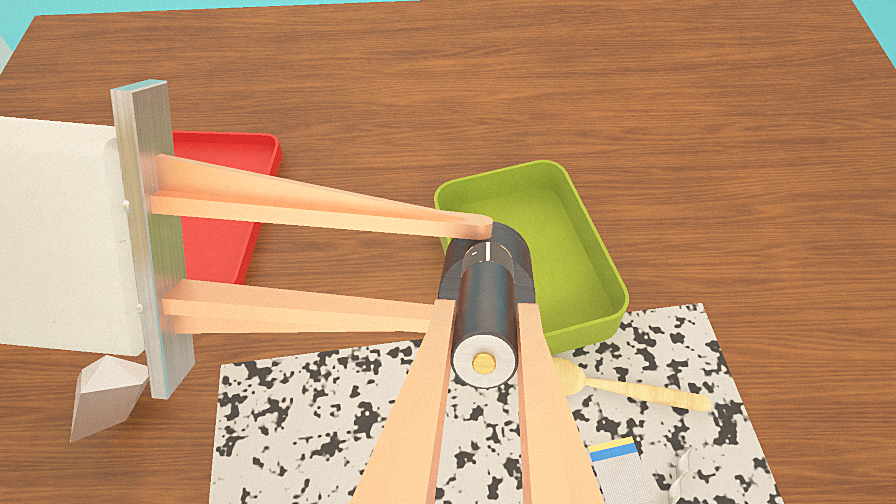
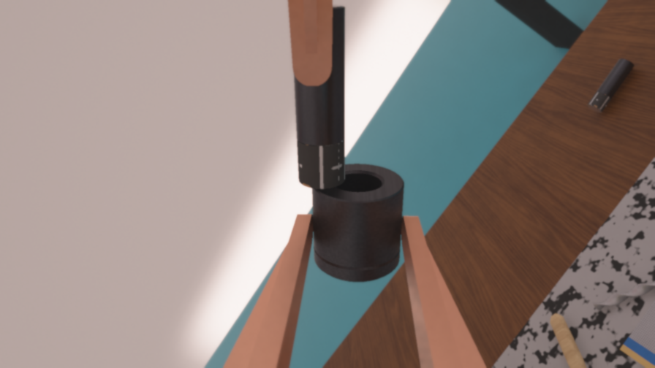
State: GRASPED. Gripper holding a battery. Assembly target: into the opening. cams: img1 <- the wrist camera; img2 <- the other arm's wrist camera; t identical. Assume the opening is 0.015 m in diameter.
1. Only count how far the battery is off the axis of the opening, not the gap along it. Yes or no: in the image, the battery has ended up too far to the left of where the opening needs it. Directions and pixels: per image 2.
Yes
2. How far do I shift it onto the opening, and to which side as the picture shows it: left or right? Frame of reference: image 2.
11.1 mm to the right
